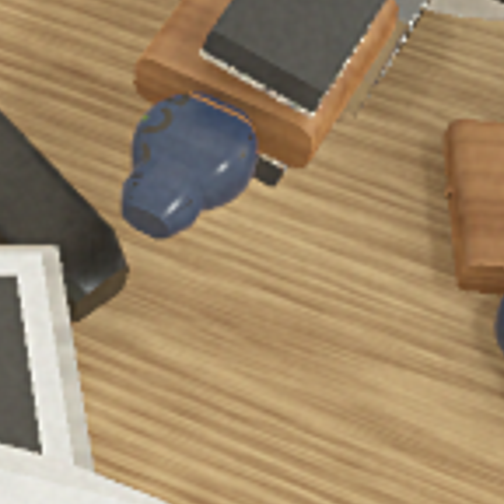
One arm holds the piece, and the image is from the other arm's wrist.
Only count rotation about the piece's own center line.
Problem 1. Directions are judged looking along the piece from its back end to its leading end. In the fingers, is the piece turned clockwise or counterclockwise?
clockwise

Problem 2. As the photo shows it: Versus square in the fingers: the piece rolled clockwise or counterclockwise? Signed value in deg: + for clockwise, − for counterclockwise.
-10

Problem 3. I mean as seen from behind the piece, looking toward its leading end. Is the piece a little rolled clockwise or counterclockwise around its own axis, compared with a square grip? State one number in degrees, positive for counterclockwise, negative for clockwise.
-10
